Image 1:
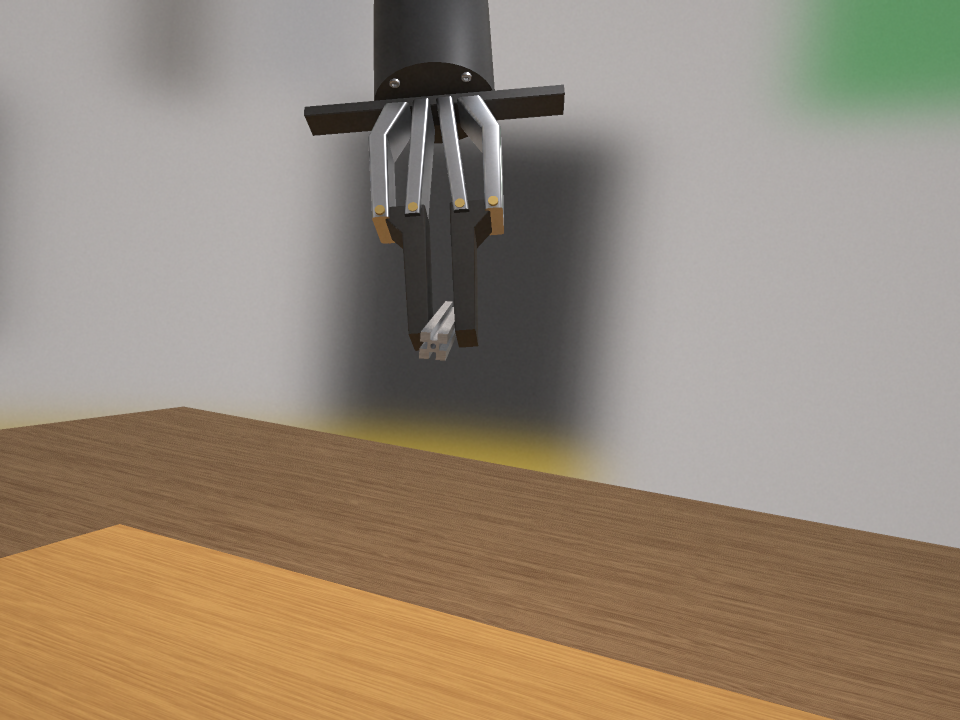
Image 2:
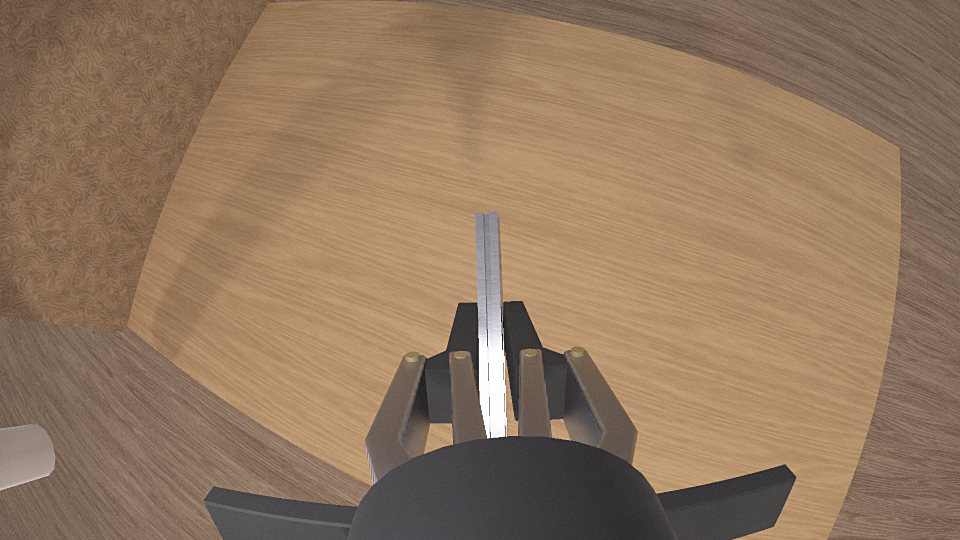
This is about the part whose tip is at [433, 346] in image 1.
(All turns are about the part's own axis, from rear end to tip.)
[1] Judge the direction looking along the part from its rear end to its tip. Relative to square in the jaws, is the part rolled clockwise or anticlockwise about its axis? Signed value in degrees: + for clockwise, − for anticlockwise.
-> -9.6
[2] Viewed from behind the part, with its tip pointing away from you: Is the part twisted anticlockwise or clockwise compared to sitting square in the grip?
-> Anticlockwise
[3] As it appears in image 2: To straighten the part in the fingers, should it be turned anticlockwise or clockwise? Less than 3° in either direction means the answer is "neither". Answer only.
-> Clockwise
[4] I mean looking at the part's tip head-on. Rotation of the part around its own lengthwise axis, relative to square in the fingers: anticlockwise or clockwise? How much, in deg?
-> 9.6° clockwise
